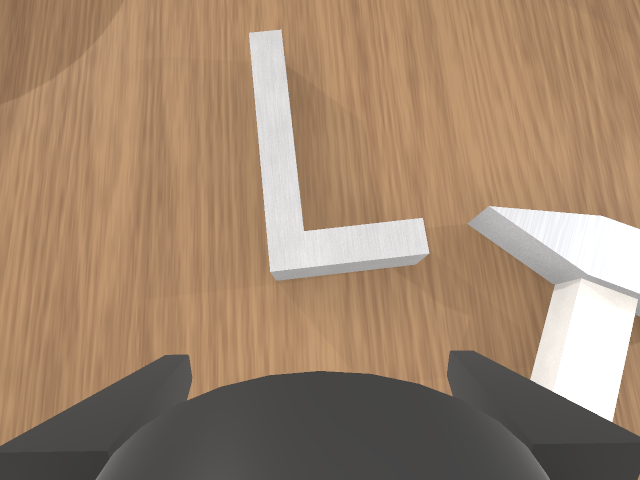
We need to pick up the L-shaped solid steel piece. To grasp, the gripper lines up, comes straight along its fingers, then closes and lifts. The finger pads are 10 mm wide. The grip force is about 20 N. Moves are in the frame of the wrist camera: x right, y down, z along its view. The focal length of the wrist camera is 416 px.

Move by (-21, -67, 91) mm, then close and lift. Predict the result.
It's held firmly, and lifts cleanly.

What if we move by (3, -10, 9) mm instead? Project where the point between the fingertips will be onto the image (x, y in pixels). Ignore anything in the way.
(327, 326)

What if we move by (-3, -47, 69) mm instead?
(314, 219)
